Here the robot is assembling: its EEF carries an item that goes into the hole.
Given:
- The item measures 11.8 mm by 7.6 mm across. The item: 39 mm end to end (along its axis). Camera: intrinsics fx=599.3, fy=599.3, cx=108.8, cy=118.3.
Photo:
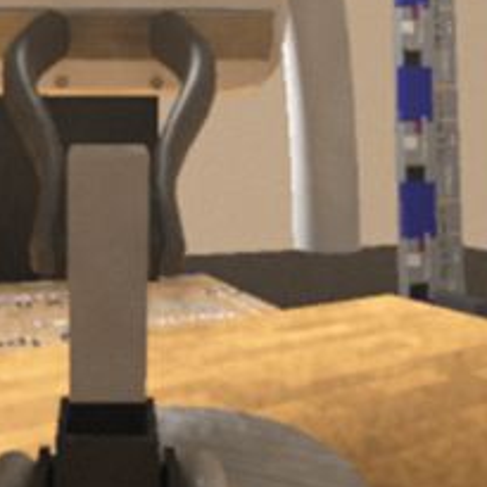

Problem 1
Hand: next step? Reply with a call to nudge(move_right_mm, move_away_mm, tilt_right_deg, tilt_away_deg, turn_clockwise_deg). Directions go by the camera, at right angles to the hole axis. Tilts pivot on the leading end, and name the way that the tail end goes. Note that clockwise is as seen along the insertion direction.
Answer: nudge(-0.1, 0.1, 0, 0, 0)
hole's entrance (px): (107, 417)
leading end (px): (107, 390)
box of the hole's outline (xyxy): [65, 401, 149, 435]
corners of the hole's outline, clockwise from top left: (68, 401), (145, 401), (149, 435), (65, 435)
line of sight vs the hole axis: 56 deg
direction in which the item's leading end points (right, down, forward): [0.00, 0.99, 0.13]
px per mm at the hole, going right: 6.2
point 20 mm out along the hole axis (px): (107, 298)
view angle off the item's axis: 58 deg
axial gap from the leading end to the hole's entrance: 4.7 mm
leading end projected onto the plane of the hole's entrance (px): (107, 417)
